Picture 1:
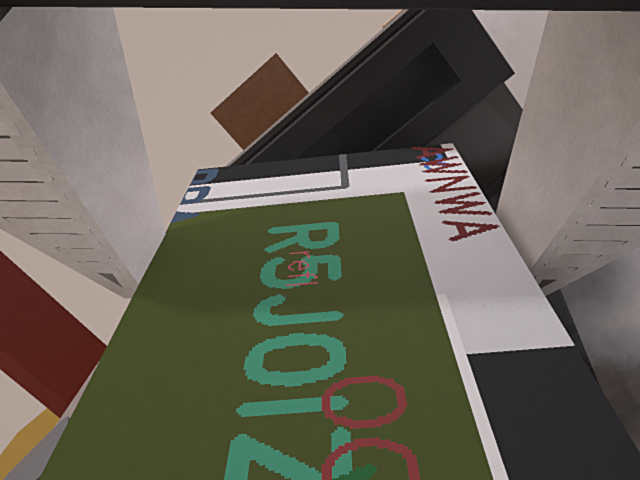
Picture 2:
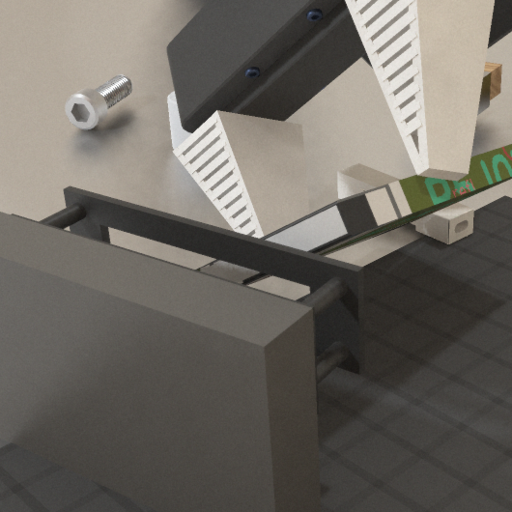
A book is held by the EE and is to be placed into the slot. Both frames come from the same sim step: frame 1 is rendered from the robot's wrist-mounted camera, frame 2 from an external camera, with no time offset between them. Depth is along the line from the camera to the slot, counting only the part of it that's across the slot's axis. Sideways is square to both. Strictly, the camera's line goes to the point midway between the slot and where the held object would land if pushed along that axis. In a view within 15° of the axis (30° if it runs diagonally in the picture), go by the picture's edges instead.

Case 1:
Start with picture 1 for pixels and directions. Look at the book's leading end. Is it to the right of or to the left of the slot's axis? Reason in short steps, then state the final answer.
Tip at x=325, y=172, slot at x=346, y=145
Gap along the axis ≈ 13.5 mm
Pushed straight in, it lands at x=324, y=162
Its miss has a component of 22.0 px to the left
Scale that way ≈ 3.42 px/mm
Offset = 22.0 / 3.42 = 6.4 mm
Final answer: Left
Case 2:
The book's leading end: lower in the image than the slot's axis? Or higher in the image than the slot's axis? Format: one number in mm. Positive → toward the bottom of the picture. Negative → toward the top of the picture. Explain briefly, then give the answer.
Tip at x=325, y=172, slot at x=346, y=145
Gap along the axis ≈ 13.5 mm
Pushed straight in, it lands at x=324, y=162
Its miss has a component of 17.5 px toward the bottom of the picture
Scale that way ≈ 3.41 px/mm
Offset = 17.5 / 3.41 = 5.1 mm
Final answer: +5.1
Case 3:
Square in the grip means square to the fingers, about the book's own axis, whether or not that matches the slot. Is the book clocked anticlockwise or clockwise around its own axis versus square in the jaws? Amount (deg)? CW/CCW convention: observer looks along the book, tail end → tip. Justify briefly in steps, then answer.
Across its tip, its midline runs from x=202, y=185 to x=451, y=160
Square in the fingers, that would run from x=199, y=172 to x=450, y=173
So it's rolled about 7° anticlockwise
Final answer: Anticlockwise, 7°
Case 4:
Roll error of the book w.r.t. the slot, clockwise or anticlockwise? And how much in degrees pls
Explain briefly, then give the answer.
Across its tip, its midline runs from x=202, y=185 to x=451, y=160
Matched to the slot, that would run from x=235, y=242 to x=429, y=91
So it's rolled about 34° clockwise
Final answer: Clockwise, 34°
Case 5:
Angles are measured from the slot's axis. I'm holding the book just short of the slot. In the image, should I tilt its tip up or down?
Down
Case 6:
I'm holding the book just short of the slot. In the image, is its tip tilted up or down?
Up
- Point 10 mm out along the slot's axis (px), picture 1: x=348, y=151
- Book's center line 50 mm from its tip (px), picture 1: x=326, y=278
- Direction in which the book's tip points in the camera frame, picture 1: [0.00, -0.51, 0.86]
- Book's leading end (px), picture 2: x=261, y=256
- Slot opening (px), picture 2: x=207, y=270
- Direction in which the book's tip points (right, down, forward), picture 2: [-0.64, 0.25, -0.73]
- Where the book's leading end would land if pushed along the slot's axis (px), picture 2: x=231, y=277
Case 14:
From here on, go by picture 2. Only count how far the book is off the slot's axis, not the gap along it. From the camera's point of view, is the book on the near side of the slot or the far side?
The near side.
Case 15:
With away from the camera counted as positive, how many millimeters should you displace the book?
6.5 mm
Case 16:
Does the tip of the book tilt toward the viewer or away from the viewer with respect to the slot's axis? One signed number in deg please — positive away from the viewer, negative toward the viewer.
0
